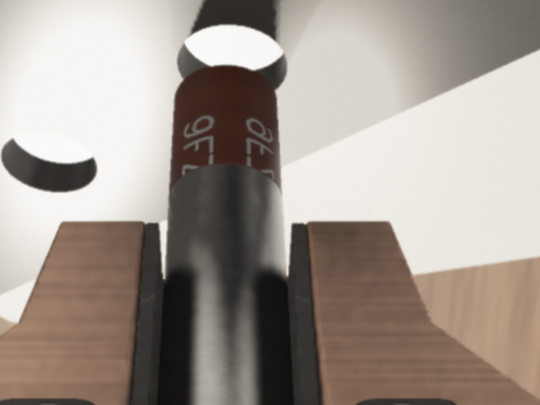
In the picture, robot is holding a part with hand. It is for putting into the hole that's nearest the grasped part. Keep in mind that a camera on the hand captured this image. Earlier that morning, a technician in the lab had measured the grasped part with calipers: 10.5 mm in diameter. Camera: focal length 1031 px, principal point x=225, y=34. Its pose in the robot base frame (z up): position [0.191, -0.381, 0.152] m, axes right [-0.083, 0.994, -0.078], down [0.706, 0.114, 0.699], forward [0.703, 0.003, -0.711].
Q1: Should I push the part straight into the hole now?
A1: No. Swing the part's tail end 4 degrees to the left and 5 degrees further from the camera, pivoting on its tip. Shift the part 1.6 mm nearer to the camera. Then push it straight in.
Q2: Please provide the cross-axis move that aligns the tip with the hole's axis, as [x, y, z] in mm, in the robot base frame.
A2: [-1.6, 0.3, 0.0]
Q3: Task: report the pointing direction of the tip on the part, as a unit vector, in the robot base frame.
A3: [0.09, -0.07, -0.99]
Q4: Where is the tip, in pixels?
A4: x=225, y=99
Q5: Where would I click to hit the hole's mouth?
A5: x=232, y=65
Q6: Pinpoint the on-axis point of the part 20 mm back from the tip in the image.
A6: x=225, y=259
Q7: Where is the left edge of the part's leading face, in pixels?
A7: x=175, y=97
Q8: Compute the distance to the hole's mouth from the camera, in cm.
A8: 10.6 cm
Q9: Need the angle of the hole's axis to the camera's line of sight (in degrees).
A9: 46
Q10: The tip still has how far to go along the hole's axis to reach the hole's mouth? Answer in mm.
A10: 3.3 mm
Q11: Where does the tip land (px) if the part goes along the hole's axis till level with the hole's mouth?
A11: x=228, y=76
